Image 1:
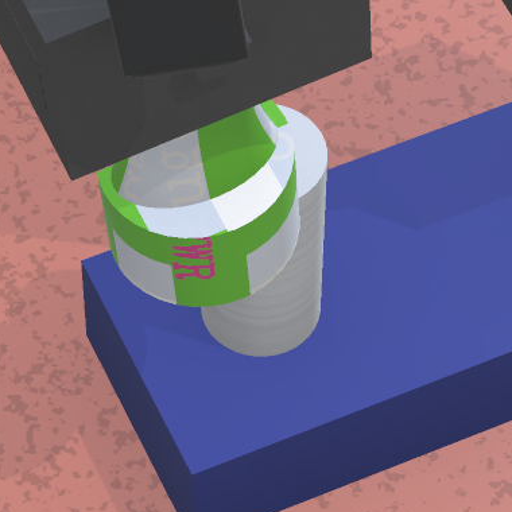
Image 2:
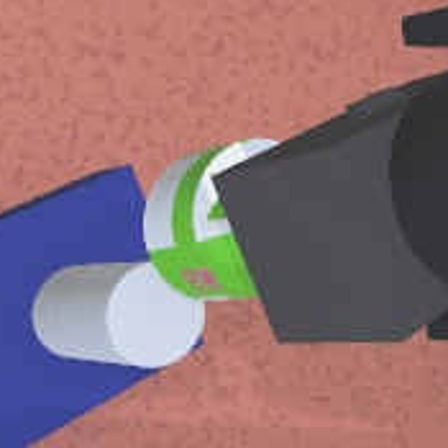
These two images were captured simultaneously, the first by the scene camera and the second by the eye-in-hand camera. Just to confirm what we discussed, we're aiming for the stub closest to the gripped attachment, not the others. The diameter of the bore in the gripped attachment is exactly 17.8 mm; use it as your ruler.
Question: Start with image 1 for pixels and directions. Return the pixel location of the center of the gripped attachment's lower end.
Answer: (203, 226)
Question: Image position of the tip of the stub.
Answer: (263, 154)
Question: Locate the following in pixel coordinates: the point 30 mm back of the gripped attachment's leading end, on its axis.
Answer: (186, 88)
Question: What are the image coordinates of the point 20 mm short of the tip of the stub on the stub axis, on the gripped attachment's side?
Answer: (264, 58)
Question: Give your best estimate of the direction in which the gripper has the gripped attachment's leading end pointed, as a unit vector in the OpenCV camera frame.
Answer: [0.09, 0.50, 0.86]
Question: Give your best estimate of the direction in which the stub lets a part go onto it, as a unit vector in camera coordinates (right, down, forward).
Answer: [0.03, 0.53, 0.84]
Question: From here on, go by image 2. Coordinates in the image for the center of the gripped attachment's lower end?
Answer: (211, 224)
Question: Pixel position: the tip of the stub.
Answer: (157, 313)
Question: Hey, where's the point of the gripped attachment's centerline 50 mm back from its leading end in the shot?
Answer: (399, 193)
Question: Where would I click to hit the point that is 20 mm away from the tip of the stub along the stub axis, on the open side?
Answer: (212, 315)
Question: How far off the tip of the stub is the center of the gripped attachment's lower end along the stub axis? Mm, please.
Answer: 3.4 mm
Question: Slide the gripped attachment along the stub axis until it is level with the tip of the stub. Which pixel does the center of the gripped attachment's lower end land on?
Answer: (202, 225)
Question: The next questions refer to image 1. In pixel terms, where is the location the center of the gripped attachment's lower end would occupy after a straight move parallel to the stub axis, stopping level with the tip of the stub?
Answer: (203, 241)
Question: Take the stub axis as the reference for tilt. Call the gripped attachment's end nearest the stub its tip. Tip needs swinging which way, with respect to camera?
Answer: Toward the camera.
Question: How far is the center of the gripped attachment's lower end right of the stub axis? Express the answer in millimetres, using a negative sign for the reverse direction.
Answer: -7.7
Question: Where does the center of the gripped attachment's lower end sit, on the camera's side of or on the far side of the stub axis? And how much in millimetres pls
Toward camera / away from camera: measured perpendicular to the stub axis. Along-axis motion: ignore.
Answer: Camera's side, 14.1 mm
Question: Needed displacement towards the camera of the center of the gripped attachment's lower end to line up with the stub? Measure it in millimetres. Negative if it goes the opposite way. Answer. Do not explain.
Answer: -14.1
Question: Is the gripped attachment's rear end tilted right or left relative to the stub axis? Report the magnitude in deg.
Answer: Left, 3°
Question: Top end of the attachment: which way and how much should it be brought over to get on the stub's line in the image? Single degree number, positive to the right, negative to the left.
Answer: 3°
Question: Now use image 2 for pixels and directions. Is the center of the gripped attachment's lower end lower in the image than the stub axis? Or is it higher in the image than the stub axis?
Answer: Higher
